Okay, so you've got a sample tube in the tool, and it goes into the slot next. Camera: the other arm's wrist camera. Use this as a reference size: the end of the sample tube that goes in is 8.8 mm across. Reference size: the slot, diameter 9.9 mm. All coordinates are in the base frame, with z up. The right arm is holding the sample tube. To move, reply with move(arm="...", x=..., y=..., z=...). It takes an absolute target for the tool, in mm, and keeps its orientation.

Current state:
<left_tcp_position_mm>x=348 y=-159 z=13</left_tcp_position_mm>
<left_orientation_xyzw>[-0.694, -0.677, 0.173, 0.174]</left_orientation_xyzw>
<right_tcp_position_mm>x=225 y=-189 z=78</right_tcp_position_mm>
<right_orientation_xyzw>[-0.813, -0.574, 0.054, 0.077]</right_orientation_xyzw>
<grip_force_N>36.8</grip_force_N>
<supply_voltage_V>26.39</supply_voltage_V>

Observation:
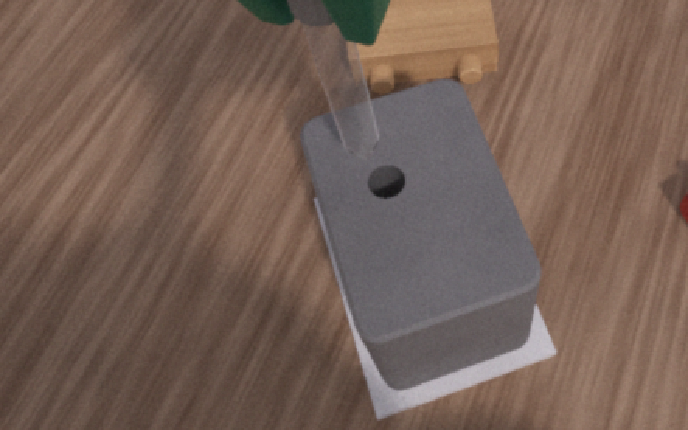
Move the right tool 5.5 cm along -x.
move(arm="right", x=170, y=-189, z=78)
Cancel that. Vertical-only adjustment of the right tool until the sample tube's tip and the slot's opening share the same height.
move(arm="right", x=225, y=-189, z=67)
